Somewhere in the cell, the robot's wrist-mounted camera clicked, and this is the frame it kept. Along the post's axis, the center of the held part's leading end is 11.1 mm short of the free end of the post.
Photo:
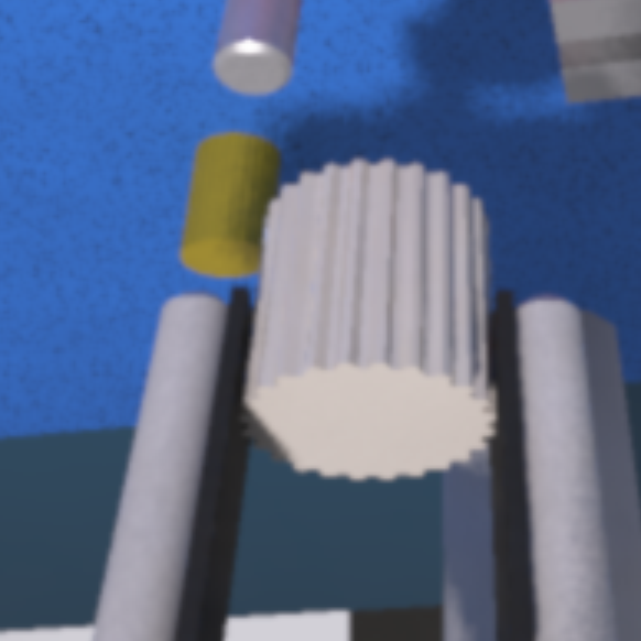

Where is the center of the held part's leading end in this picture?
[377, 226]
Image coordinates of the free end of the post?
[252, 73]
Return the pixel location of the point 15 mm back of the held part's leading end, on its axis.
[370, 371]
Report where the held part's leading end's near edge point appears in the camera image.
[388, 165]
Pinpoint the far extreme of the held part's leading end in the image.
[367, 280]
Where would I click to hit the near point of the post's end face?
[253, 51]
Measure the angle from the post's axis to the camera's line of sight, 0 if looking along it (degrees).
51 degrees
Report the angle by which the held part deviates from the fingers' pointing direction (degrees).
0 degrees
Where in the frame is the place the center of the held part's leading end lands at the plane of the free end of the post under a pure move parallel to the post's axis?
[382, 137]
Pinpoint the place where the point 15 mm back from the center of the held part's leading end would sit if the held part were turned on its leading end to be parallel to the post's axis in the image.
[370, 371]
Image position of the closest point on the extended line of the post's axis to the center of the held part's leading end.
[236, 163]
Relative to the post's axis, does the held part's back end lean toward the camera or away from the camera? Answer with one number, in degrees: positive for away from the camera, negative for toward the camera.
0
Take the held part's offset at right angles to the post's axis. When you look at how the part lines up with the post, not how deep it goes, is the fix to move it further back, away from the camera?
No
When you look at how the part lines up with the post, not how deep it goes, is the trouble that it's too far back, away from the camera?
Yes
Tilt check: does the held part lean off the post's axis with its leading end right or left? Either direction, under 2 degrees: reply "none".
none
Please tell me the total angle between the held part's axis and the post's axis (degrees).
0 degrees
